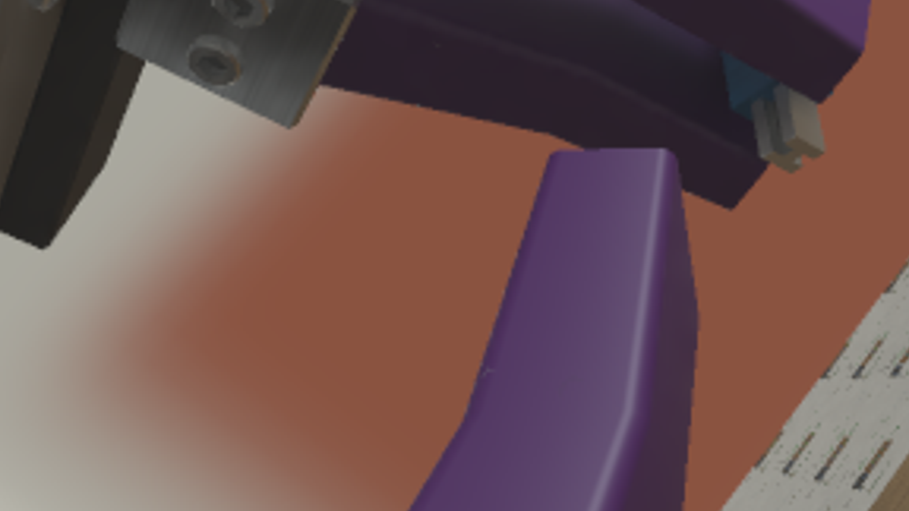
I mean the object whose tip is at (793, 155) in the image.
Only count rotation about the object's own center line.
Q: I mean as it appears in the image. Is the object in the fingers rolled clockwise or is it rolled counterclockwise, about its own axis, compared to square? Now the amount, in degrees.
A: clockwise, 17 degrees
